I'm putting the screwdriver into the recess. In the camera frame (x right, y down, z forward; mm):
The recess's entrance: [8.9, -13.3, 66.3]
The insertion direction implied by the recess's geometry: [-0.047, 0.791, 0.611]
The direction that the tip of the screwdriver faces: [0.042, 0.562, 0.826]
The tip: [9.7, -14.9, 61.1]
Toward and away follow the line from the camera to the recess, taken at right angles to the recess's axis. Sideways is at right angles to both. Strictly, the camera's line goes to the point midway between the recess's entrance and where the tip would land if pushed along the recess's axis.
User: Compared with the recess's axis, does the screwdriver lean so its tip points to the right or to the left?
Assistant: Right
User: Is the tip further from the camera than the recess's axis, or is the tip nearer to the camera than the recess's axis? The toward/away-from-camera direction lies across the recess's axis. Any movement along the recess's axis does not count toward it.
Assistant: Nearer
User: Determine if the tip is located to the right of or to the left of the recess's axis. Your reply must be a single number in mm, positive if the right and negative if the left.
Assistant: 1
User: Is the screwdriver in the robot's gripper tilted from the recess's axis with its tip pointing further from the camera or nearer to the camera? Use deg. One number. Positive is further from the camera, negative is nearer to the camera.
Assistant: 19
